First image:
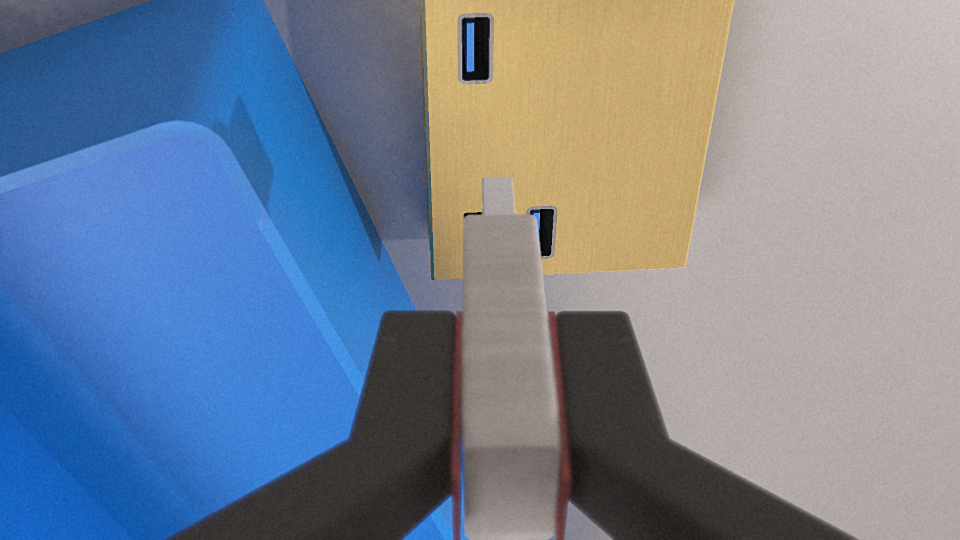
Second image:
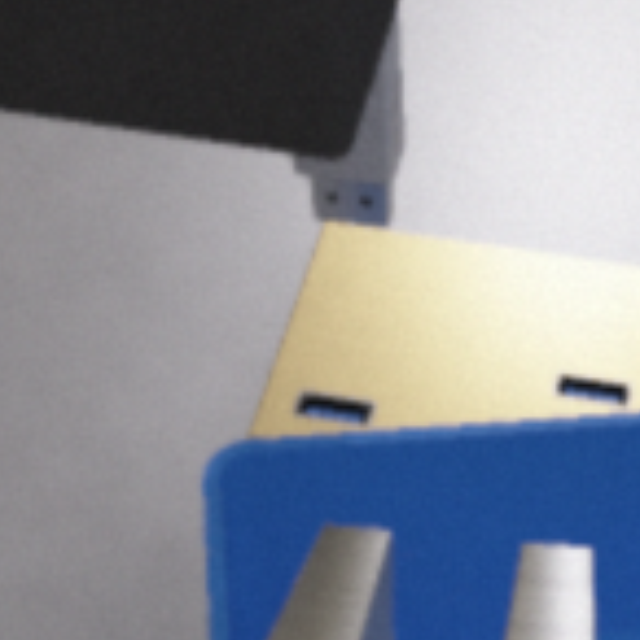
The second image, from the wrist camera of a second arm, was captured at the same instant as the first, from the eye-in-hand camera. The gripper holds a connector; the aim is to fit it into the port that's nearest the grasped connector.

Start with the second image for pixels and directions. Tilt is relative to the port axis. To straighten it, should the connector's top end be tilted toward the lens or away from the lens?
Away from the lens, 3 degrees.

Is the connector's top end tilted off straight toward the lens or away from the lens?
Toward the lens, 3 degrees.

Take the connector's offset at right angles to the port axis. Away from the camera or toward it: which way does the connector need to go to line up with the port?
away

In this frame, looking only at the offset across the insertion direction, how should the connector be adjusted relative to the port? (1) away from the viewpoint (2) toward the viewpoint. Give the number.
1

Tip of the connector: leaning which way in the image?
Right

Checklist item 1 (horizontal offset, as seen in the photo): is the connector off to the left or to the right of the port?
Right

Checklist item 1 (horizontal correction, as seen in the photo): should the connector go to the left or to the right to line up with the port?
Left
